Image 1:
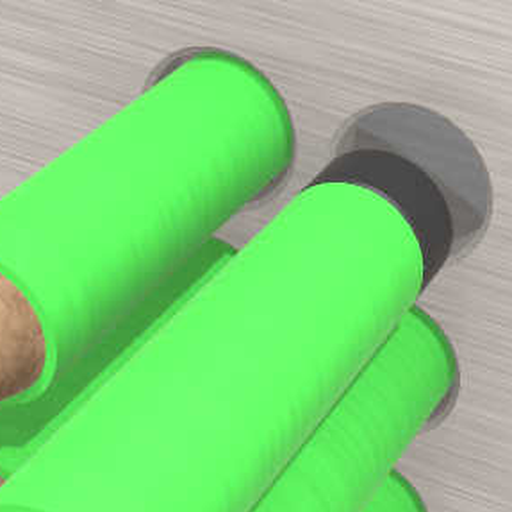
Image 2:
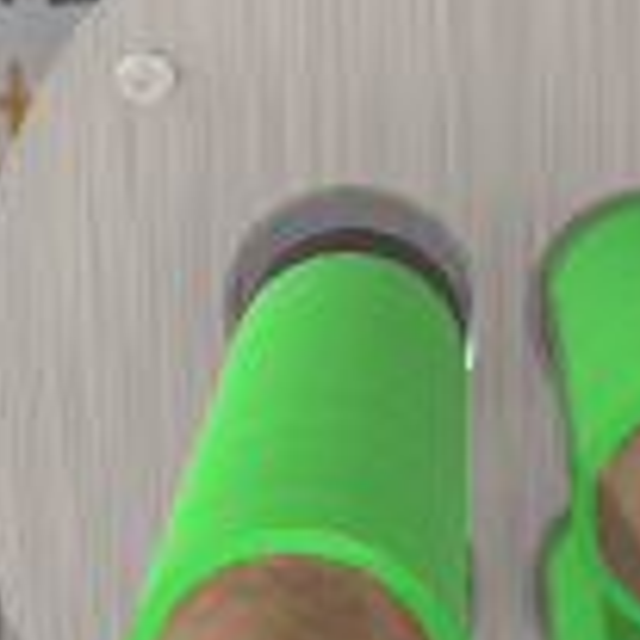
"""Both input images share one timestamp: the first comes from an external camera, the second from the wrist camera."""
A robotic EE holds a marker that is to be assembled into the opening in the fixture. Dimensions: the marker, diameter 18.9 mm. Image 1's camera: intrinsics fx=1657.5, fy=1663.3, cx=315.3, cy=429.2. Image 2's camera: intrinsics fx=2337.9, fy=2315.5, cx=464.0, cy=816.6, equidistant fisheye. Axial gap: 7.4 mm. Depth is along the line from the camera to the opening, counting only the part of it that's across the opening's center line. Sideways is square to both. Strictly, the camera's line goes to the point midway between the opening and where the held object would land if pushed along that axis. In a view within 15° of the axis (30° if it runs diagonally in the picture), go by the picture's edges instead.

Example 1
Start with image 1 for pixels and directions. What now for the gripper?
It's lined up and straight, so guide it straight in.
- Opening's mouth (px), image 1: (406, 188)
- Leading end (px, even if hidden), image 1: (383, 217)
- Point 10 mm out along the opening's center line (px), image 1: (376, 221)
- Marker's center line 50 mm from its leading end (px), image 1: (195, 427)
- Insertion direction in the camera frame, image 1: [0.41, -0.51, 0.76]
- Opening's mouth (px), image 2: (351, 311)
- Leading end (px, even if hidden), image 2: (354, 331)
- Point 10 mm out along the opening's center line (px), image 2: (345, 339)
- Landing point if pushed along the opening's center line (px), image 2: (359, 311)
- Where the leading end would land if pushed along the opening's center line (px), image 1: (405, 193)
